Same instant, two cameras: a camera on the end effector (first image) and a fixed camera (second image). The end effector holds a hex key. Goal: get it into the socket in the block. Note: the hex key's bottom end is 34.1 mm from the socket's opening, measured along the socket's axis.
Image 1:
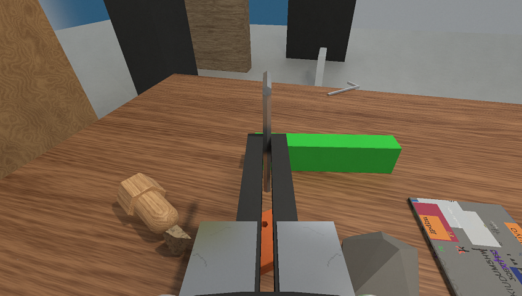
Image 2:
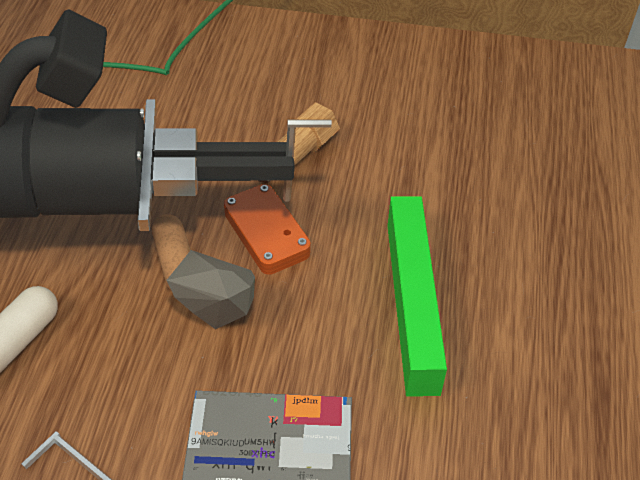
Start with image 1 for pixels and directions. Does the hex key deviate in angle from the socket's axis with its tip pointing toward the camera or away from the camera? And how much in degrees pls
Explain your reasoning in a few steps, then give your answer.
If it were straight, the hex key would be seen about 42° from end-on
It's seen about 46° from end-on
Its tail end leans 46 - 42 = 4° away from the camera, so its tip points toward the camera
=> Toward, 4°

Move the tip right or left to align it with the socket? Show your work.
Tip at (267, 190), socket at (264, 224)
Gap along the axis ≈ 34.1 mm
Pushed straight in, it lands at (267, 223)
Its miss has a component of 3.1 px right
Scale that way ≈ 1.44 px/mm
Offset = 3.1 / 1.44 = 2.2 mm
=> Left
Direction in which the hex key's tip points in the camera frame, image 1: [0.00, 0.84, 0.55]
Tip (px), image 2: (286, 199)
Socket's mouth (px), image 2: (287, 232)
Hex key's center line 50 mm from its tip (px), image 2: (290, 140)
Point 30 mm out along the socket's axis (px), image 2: (286, 201)
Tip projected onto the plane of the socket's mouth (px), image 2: (287, 235)
